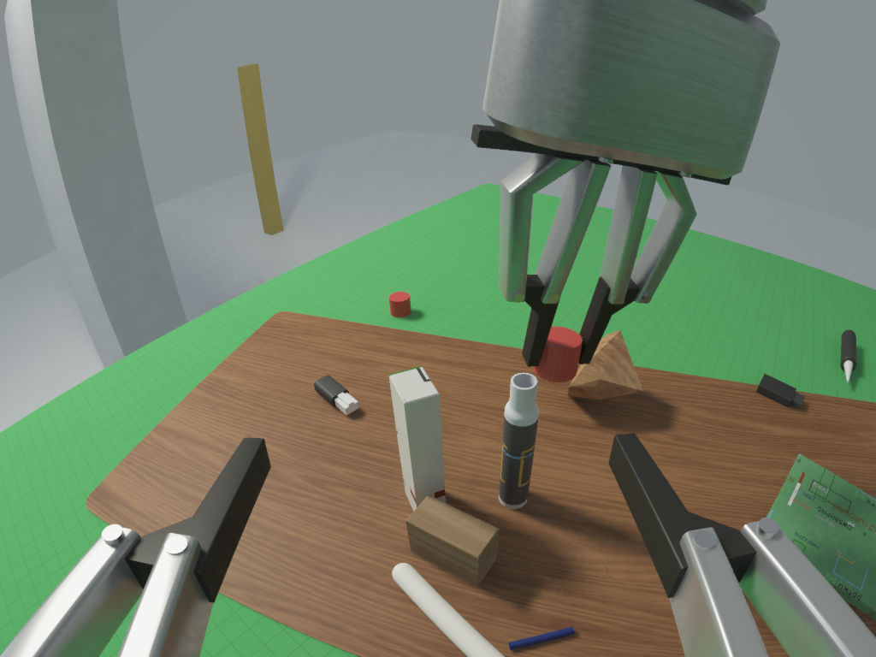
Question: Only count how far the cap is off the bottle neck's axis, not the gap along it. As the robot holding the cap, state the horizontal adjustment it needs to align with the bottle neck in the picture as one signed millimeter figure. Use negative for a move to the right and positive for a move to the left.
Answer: +14 mm
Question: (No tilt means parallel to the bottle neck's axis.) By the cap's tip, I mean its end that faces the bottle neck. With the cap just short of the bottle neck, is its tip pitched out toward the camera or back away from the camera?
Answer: Out toward the camera
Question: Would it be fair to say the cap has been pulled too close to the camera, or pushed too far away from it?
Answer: pulled
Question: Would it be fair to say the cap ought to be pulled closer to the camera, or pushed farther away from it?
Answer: pushed
